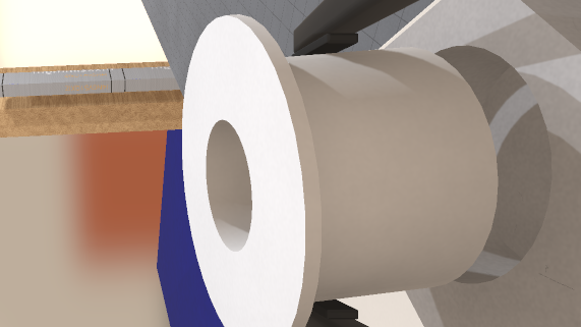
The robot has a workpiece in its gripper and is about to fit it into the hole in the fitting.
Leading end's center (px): (401, 167)
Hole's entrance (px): (450, 165)
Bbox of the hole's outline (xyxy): [384, 45, 551, 283]
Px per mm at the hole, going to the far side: 4.0
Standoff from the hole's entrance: 10.2 mm
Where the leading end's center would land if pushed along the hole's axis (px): (460, 164)
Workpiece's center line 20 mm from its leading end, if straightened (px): (284, 173)

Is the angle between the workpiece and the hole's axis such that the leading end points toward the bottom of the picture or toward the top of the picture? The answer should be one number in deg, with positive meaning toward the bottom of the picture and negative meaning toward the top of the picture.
-3

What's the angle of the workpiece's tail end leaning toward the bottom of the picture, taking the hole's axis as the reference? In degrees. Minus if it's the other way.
3

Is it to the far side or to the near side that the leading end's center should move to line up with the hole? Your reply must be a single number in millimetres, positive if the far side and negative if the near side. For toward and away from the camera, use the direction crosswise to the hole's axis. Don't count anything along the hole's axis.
2.4

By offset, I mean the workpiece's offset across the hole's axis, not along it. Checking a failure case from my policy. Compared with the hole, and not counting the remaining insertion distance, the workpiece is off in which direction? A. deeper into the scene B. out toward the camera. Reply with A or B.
B

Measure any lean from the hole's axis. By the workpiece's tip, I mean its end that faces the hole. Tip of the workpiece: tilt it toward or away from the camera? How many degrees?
Toward, 3°
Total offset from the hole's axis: 2.4 mm
